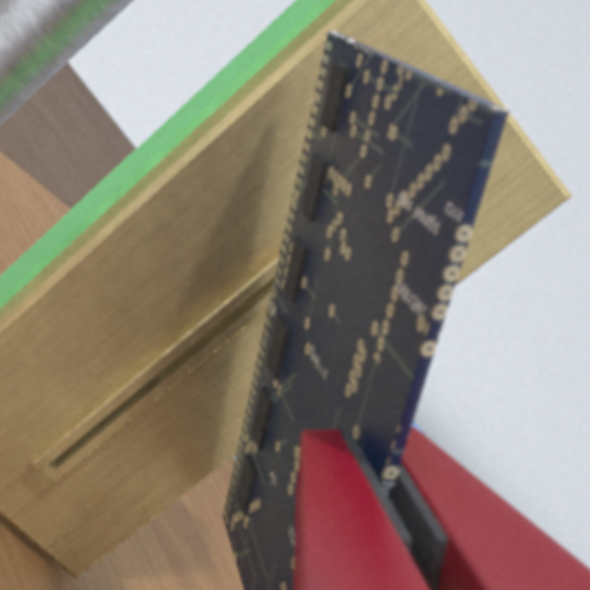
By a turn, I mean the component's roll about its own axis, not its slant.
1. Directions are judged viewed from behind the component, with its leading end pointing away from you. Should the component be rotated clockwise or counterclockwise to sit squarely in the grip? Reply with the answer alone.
counterclockwise

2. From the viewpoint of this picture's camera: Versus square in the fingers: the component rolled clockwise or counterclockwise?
clockwise

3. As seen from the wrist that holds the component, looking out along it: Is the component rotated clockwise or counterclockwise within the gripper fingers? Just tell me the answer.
clockwise

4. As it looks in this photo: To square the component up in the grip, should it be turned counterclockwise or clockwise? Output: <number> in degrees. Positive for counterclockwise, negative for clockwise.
+7
